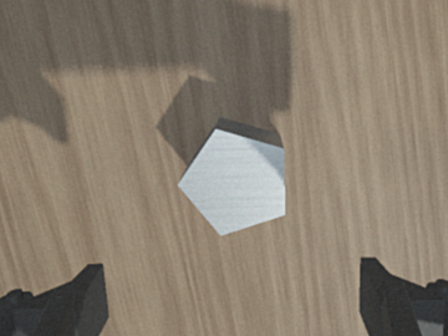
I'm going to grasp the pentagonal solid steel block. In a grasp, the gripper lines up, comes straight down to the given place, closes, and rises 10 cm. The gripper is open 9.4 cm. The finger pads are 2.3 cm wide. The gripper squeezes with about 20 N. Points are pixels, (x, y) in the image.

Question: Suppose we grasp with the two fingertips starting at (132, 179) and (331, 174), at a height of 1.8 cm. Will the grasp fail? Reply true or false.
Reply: false
